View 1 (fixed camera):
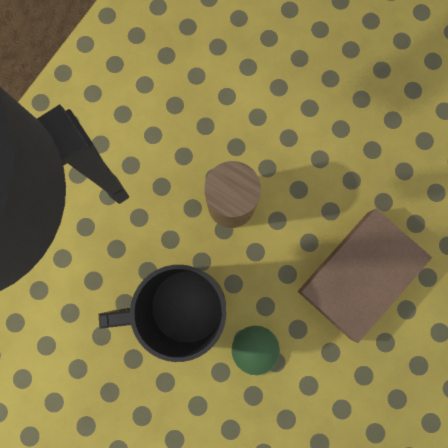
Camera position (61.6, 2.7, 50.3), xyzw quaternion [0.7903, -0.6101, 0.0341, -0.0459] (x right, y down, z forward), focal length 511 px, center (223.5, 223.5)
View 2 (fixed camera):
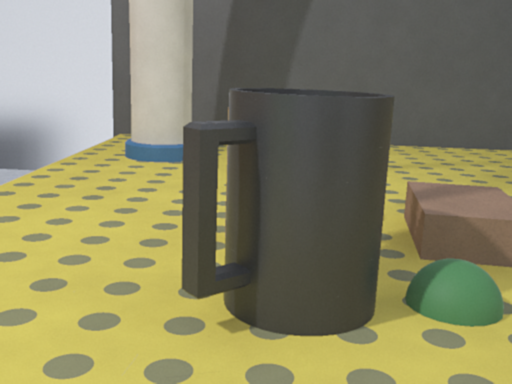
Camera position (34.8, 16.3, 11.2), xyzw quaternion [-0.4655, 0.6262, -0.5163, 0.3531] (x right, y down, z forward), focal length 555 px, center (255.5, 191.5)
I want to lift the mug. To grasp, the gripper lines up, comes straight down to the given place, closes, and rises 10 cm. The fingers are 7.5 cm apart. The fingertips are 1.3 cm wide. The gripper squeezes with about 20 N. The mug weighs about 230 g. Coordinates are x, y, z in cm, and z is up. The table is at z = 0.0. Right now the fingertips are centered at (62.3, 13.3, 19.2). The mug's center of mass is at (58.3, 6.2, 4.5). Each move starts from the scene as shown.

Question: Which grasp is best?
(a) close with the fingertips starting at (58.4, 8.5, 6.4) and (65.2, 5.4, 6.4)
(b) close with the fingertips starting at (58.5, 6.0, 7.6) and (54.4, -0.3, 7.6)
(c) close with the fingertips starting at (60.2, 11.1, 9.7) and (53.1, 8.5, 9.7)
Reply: (b)
